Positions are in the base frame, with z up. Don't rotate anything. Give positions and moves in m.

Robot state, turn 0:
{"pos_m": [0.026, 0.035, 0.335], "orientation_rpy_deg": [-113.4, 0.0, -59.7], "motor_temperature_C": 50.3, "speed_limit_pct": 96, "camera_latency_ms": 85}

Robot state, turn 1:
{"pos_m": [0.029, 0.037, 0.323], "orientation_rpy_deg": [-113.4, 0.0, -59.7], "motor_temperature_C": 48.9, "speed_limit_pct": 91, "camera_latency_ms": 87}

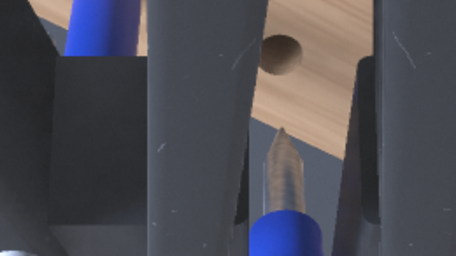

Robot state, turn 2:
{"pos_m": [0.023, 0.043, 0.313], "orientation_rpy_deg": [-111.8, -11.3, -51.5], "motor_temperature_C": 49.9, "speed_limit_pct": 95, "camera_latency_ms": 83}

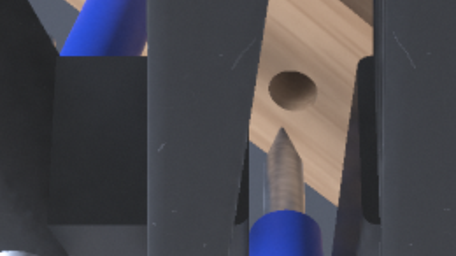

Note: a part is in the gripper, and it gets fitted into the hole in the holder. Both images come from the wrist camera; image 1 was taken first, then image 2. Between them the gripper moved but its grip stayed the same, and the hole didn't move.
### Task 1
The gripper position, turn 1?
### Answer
[0.029, 0.037, 0.323]
